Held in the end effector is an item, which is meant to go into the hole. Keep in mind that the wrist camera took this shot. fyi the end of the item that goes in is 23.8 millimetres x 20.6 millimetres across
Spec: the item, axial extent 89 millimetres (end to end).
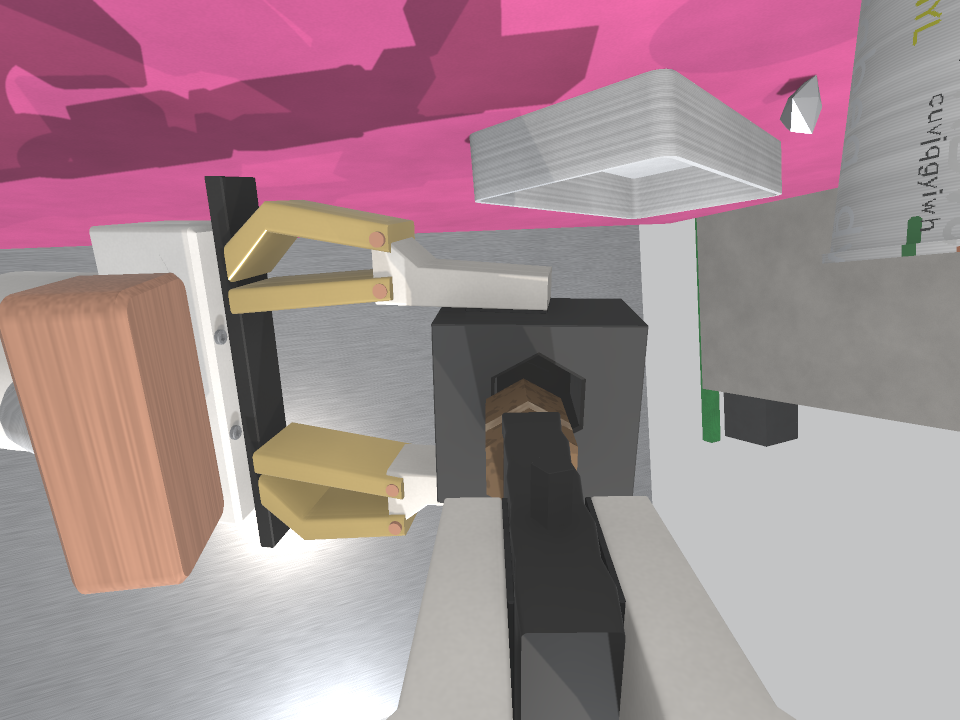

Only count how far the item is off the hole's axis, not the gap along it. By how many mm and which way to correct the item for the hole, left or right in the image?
4.4 mm right

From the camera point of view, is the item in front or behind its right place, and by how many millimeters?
Behind, 3.5 mm

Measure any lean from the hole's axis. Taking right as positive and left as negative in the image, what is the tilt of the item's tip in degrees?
-3°
